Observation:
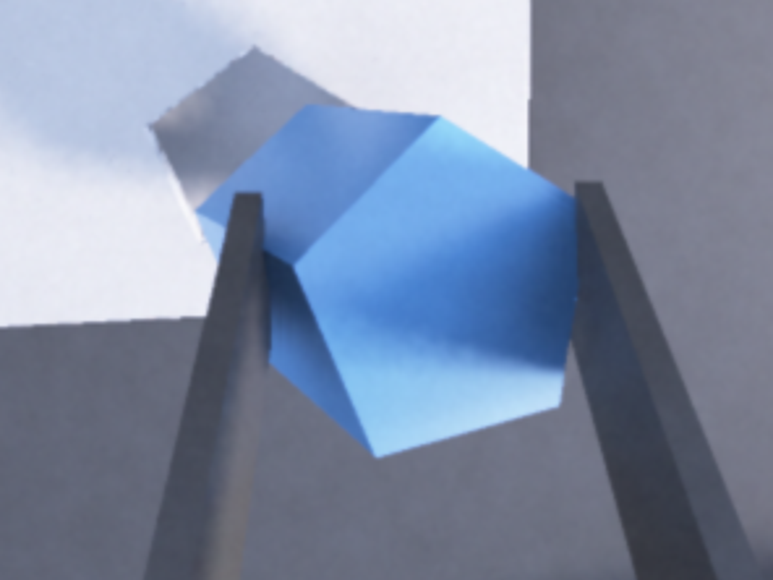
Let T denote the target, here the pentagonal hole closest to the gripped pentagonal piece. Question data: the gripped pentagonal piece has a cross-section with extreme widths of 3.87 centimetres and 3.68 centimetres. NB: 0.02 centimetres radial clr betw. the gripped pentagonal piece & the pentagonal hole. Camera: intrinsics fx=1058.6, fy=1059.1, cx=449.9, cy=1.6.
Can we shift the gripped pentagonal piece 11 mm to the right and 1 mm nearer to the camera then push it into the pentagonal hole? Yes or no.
No. That move goes the wrong way. Tilt the gripped pentagonal piece's tail end 18° to the left and 26° further from the camera, pivoting on its leading end. Shift the gripped pentagonal piece 11 mm to the left and 1 mm nearer to the camera. Then slide it straight in.

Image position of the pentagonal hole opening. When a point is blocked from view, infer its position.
[262, 155]

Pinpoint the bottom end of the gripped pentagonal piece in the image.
[318, 230]

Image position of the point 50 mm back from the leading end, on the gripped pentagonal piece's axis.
[452, 286]

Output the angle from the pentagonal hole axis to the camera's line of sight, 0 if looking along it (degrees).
28°

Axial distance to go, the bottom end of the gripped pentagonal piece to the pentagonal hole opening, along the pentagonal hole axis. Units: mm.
21 mm

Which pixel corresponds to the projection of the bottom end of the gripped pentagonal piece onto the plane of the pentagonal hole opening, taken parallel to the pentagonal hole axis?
[323, 167]

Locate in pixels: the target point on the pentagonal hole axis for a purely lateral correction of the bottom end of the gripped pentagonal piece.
[249, 217]
